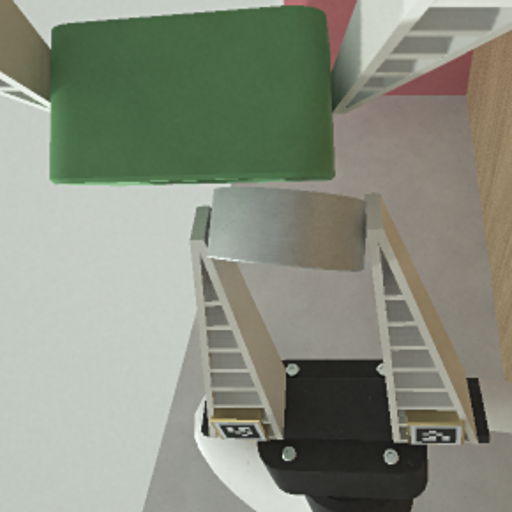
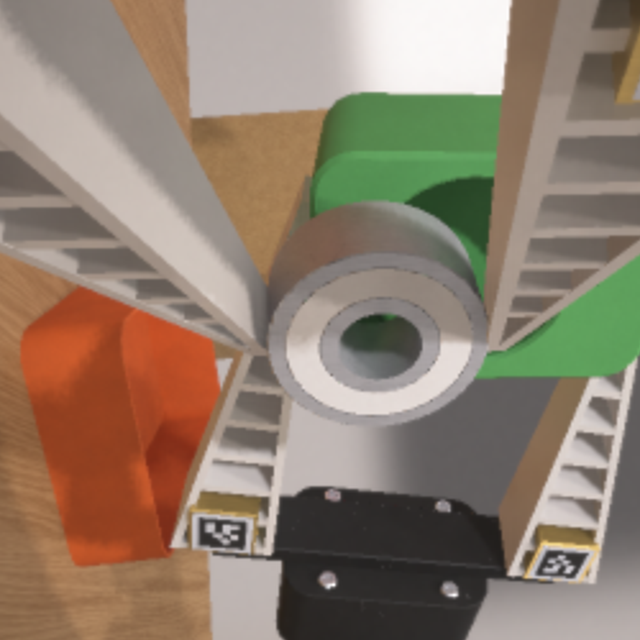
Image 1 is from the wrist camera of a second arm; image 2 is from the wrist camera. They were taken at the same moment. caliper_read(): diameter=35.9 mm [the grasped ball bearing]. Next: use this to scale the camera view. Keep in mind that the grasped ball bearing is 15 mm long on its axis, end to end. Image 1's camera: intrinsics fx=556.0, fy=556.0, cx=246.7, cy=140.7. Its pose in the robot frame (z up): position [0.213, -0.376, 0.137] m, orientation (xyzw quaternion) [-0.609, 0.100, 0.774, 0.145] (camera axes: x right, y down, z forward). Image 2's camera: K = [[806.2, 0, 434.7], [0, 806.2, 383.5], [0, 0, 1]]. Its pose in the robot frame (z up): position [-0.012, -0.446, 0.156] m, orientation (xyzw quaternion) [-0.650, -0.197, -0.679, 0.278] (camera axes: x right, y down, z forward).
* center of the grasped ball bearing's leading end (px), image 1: (289, 196)
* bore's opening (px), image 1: (217, 181)
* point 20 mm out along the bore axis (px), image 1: (218, 265)
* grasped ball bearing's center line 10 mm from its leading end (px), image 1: (286, 239)
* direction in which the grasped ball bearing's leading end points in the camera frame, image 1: [0.09, -0.98, 0.18]
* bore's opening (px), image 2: (470, 276)
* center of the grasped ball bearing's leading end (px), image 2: (372, 292)
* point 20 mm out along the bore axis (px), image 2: (481, 335)
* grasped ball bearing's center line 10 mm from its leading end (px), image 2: (377, 327)
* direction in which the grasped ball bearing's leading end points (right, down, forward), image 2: [-0.14, -0.66, 0.74]
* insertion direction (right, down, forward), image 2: [-0.05, -0.58, 0.81]
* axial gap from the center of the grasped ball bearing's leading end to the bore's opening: 4.0 mm
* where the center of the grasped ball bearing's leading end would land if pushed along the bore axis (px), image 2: (372, 282)
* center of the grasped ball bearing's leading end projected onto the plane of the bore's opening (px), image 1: (289, 179)

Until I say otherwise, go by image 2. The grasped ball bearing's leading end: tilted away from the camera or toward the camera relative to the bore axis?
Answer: toward

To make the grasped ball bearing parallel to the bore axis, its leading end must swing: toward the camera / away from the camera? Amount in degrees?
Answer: 7° away

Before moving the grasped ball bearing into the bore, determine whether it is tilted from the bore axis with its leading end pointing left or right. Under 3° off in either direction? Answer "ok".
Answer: left

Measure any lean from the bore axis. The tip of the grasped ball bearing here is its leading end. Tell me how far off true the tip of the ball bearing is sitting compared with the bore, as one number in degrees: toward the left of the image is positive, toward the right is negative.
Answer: 5°

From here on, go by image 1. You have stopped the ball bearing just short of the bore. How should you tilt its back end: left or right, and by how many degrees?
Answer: Right, 6°

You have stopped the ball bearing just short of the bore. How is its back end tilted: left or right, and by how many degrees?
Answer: Left, 6°
